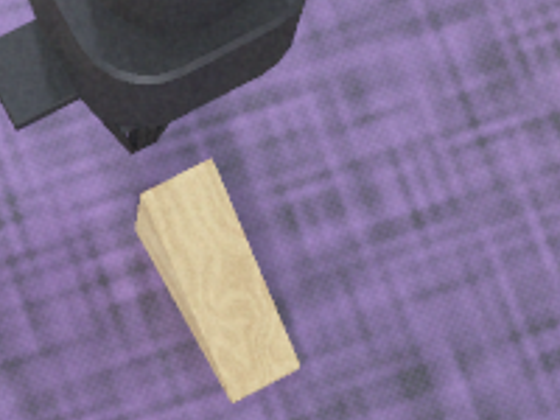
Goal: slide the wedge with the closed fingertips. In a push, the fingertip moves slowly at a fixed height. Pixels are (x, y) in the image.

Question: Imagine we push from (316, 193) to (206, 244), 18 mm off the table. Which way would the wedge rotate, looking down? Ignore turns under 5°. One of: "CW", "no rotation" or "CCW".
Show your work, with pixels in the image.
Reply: In the image, it goes mostly left.
The center of mass is at (206, 262). Projected to the push's height, it's at (207, 258).
The push's line passes above the center of mass.
Pushing left, above the center of mass, turns it counterclockwise.
Answer: CCW
